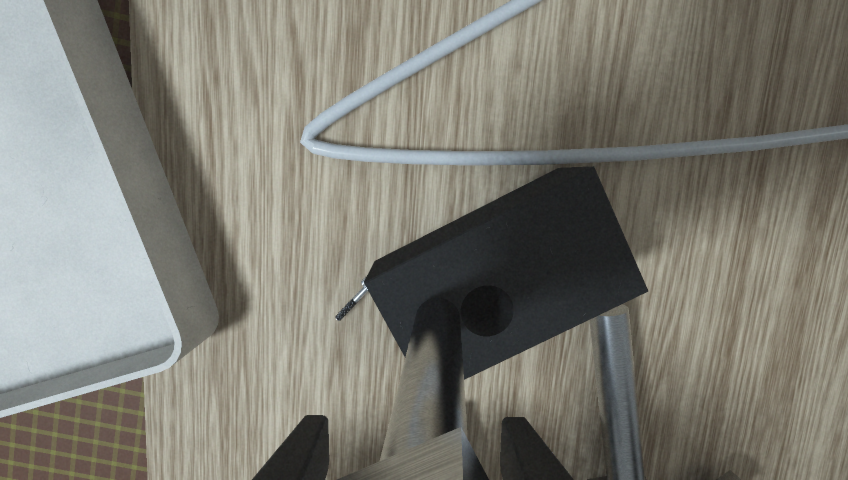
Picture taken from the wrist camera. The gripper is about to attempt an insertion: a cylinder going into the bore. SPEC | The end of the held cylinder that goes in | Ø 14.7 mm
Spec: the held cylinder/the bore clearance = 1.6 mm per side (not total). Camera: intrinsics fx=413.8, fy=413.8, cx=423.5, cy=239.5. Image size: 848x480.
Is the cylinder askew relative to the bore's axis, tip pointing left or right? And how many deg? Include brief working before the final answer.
Tip at (437, 319)
50 mm back along its center line: (430, 401)
If it were straight, that would be at (448, 401)
The difference has a component of 17.3 px left
At about 4.75 px/mm, that's 17.3 / 4.75 = 3.6 mm
Its rear end leans asin(3.6 / 50) = 4° that way, so its tip points right
Answer: 4 degrees right

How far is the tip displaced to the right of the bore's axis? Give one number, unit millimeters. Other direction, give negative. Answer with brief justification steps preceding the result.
Tip at (437, 319), bore at (487, 311)
Gap along the axis ≈ 2.6 mm
Pushed straight in, it lands at (437, 316)
Its miss has a component of 49.0 px left
Scale that way ≈ 2.98 px/mm
Offset = 49.0 / 2.98 = 16.4 mm
Answer: -16.4
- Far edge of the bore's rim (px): (494, 335)
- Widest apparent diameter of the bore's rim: 53 px
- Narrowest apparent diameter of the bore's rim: 50 px
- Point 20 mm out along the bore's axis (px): (498, 333)
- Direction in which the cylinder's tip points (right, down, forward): [0.06, -0.16, 0.99]
